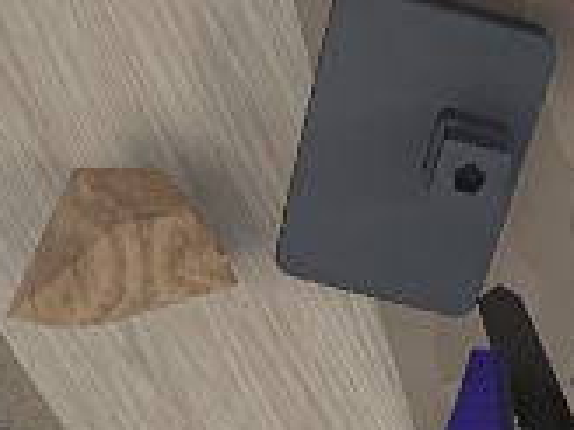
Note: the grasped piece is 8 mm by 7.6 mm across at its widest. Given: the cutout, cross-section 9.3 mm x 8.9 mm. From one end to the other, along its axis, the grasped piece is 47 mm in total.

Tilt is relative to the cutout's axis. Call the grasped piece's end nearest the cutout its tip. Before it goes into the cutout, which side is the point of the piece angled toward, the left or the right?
It's angled toward the left.
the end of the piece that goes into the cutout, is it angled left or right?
left
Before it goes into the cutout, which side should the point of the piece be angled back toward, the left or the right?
It should be angled back toward the right.
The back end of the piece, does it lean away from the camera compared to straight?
Yes
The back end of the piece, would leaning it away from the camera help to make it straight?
No
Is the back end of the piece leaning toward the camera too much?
No
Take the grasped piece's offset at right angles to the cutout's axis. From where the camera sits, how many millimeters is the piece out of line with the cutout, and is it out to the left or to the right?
4 mm, to the right
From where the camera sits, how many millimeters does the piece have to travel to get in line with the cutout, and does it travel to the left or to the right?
4 mm, to the left
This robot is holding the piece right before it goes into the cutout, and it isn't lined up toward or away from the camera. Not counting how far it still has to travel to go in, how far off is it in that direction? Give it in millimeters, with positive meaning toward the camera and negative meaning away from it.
+10 mm
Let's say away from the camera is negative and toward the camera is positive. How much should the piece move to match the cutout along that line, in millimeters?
-10 mm
